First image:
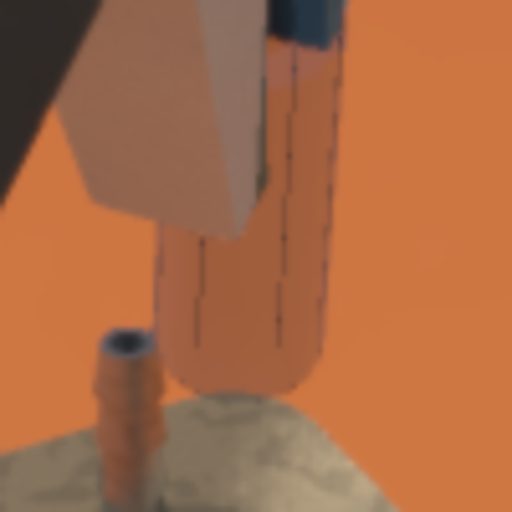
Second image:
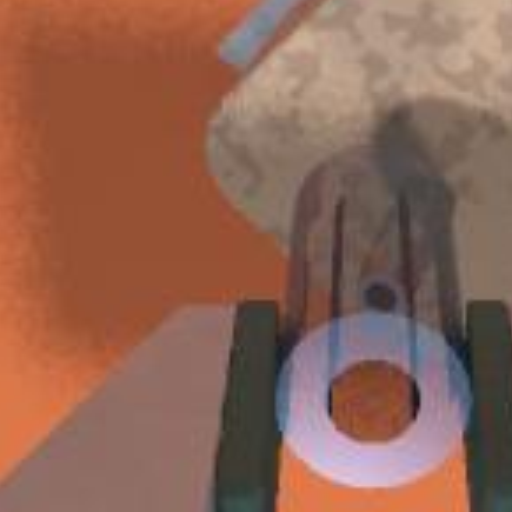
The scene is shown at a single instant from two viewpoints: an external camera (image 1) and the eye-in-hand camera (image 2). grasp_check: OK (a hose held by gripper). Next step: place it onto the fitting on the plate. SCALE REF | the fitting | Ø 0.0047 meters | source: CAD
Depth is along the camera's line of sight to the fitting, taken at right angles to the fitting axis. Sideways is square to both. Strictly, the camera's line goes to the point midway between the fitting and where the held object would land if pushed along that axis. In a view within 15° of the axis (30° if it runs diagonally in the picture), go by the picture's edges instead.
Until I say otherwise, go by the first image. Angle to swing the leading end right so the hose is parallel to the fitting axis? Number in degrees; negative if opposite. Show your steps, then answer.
Leading end at [237, 339]
10 mm back along its center line: [243, 229]
If it were straight, that would be at [234, 197]
The difference has a component of 7.8 px right
At about 16.39 px/mm, that's 7.8 / 16.39 = 0.5 mm
Its back end leans asin(0.5 / 10) = 3° that way, so its leading end points left
=> 3
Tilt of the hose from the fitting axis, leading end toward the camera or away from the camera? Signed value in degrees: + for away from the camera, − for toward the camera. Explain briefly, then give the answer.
If it were straight, the hose would be seen about 58° from end-on
It's seen about 41° from end-on
Its back end leans 58 - 41 = 17° toward the camera, so its leading end points away from the camera
=> 17
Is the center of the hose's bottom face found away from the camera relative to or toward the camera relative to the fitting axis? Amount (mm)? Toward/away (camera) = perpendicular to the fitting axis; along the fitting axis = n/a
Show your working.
The first image: leading end at [237, 339], fitting at [128, 342]
The second image: leading end at [372, 217], fitting at [380, 296]
Let g be the gap along the axis, d the offset away from the first image's camera, and s the offset to the right in the first image
s ≈ 6.9 mm
In the first image it looks 0.0 mm out along the axis: 0.85 g + 0.53 d = 0.0
In the second image it looks -2.8 mm across the axis (right is positive): -0.73 d - 0.69 s = -2.8
Solving: g = 1.7 mm, d = -2.7 mm
=> toward, 2.7 mm
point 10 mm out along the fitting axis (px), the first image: [123, 201]
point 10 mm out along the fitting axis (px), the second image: [342, 374]
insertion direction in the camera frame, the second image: [0.26, -0.54, 0.80]
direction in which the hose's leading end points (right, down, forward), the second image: [0.00, -0.42, 0.91]
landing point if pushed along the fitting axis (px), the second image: [378, 206]
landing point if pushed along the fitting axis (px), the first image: [238, 361]
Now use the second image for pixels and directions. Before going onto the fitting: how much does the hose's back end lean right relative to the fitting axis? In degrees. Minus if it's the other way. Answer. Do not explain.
10
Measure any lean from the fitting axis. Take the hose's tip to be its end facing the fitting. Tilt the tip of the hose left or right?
Right
